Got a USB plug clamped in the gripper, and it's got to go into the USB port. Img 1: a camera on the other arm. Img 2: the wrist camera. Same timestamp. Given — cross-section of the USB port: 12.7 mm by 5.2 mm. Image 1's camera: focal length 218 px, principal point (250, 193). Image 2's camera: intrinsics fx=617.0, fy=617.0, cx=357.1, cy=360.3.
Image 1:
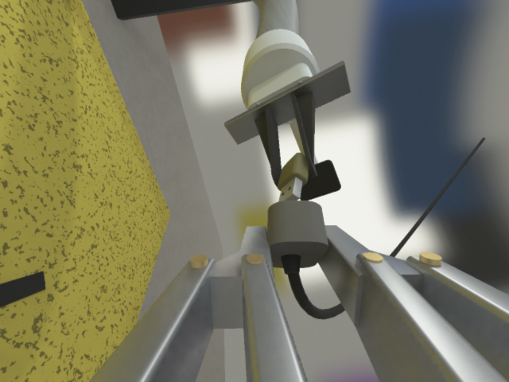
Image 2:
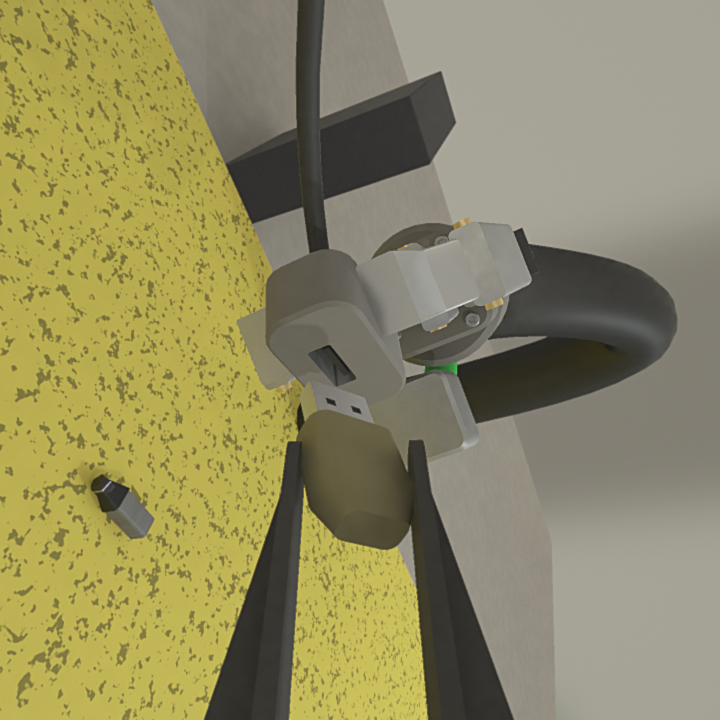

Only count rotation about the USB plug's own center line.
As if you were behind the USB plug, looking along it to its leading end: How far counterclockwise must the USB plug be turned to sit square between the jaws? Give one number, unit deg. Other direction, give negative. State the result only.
30

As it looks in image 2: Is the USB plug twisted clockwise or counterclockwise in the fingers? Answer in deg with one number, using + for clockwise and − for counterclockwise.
30

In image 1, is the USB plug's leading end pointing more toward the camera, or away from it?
toward

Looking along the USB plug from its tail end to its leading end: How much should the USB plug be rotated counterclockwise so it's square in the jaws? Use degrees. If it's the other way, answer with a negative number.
30
